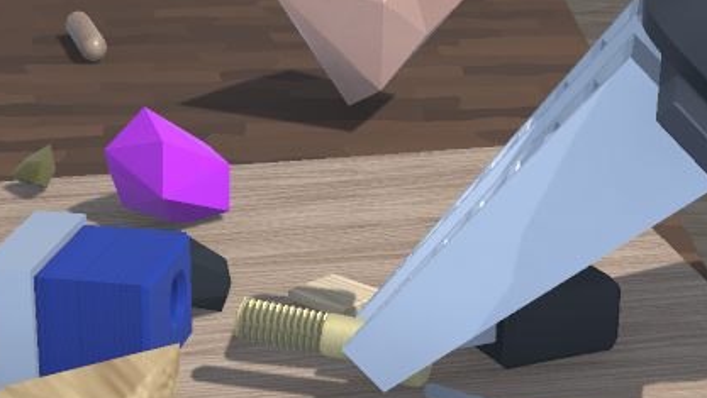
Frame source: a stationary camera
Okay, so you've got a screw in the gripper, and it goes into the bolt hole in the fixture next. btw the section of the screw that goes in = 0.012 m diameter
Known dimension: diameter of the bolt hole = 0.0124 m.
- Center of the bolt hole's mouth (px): (178, 298)
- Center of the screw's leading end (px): (241, 317)
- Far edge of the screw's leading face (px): (246, 317)
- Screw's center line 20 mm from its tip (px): (310, 330)
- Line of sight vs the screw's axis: 74°
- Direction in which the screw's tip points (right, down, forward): [-0.93, -0.20, 0.29]
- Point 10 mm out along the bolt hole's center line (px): (213, 301)
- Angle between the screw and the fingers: 50°
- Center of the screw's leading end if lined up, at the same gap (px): (239, 303)
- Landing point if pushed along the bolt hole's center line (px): (179, 312)
